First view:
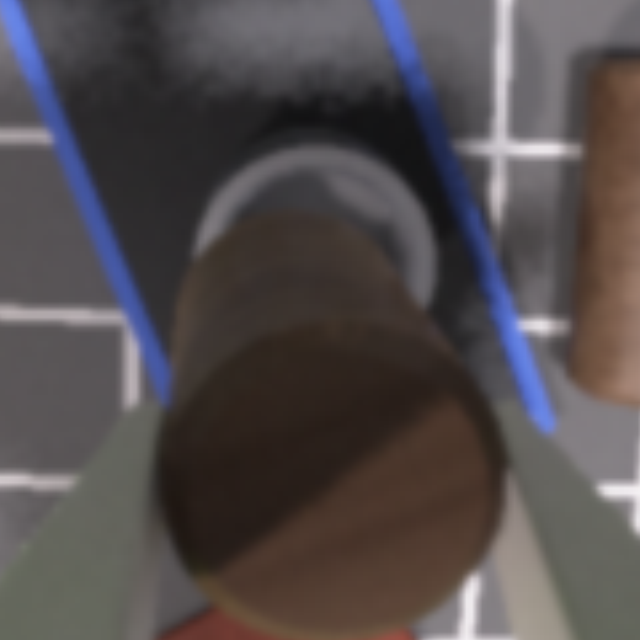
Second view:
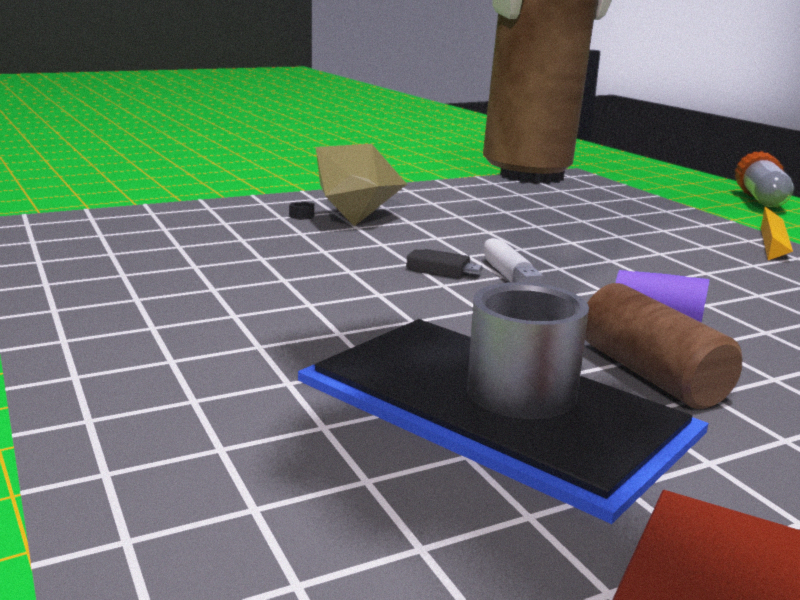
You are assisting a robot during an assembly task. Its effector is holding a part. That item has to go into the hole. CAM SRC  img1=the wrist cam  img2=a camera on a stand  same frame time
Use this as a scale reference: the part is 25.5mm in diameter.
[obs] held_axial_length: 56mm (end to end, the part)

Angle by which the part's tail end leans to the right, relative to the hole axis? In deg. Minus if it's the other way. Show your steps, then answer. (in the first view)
Tip at (290, 318)
50 mm back along its center line: (332, 472)
If it were straight, that would be at (301, 472)
The difference has a component of 30.5 px to the right
At about 13.37 px/mm, that's 30.5 / 13.37 = 2.3 mm
Its tail end leans asin(2.3 / 50) = 3° that way, so its tip points to the left
Answer: 3
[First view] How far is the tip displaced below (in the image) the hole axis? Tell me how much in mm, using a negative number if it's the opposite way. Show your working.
Tip at (290, 318), hole at (315, 266)
Gap along the axis ≈ 41.7 mm
Pushed straight in, it lands at (285, 251)
Its miss has a component of 15.4 px toward the top of the picture
Scale that way ≈ 6.84 px/mm
Offset = 15.4 / 6.84 = 2.3 mm
Answer: -2.3
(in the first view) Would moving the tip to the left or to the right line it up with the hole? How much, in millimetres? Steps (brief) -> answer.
Tip at (290, 318), hole at (315, 266)
Gap along the axis ≈ 41.7 mm
Pushed straight in, it lands at (285, 251)
Its miss has a component of 30.6 px to the left
Scale that way ≈ 6.97 px/mm
Offset = 30.6 / 6.97 = 4.4 mm
Answer: 4.4 mm right
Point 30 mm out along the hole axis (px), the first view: (324, 314)
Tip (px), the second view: (526, 165)
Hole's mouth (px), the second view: (530, 302)
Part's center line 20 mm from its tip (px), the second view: (535, 93)
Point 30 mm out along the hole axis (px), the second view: (540, 205)
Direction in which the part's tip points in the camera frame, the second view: [-0.08, 0.93, 0.35]
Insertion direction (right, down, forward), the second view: [-0.04, 0.93, 0.37]
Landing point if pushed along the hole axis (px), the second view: (514, 301)
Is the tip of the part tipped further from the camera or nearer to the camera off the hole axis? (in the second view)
Nearer
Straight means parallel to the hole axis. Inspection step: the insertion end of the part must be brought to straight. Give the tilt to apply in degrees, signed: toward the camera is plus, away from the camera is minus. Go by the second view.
-2°
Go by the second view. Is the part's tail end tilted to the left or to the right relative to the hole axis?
Right
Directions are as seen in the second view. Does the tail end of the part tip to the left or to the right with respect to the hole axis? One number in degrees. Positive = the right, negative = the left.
2
